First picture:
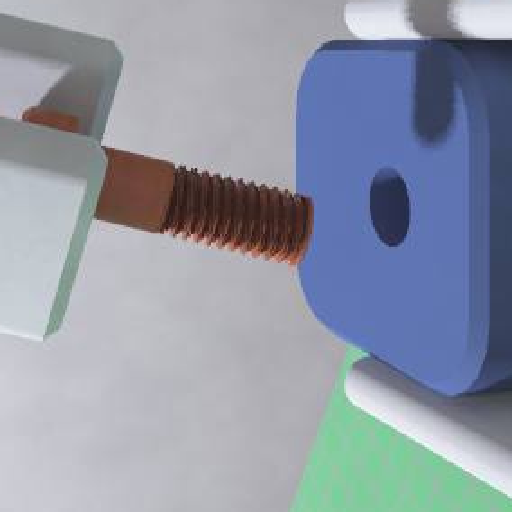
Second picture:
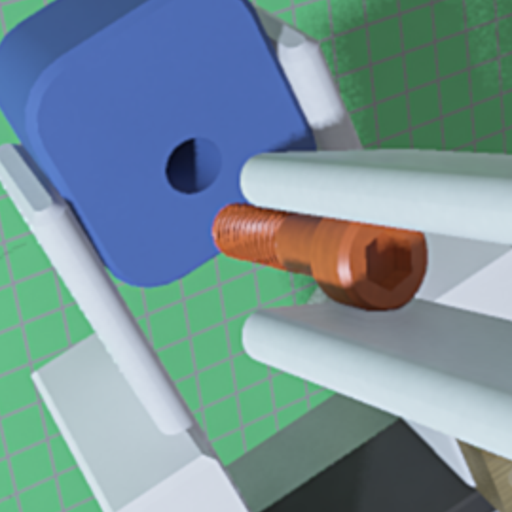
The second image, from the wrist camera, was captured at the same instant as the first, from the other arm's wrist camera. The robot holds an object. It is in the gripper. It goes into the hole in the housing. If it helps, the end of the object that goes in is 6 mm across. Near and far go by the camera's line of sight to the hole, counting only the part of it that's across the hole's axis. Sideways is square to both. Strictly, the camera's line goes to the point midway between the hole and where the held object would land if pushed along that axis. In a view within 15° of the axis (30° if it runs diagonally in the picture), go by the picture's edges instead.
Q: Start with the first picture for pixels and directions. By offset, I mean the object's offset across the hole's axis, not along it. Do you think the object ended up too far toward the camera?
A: Yes
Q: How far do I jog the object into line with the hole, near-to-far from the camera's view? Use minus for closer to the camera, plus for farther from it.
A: +3.1 mm
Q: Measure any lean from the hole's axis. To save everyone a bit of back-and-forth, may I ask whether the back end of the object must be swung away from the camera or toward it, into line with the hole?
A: Toward
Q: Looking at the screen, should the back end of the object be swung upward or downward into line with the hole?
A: downward
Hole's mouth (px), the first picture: (389,206)
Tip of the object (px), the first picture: (302,231)
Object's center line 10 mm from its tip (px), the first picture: (181,202)
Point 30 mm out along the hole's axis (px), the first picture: (44,220)
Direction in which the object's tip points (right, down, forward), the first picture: [0.97, 0.24, 0.02]
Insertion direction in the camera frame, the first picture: [0.97, 0.00, 0.24]
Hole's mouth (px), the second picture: (193,166)
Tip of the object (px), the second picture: (235,229)
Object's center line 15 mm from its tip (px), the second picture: (323,247)
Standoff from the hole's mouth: 9.6 mm
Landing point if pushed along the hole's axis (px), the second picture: (197,194)
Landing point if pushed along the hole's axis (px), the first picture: (410,226)
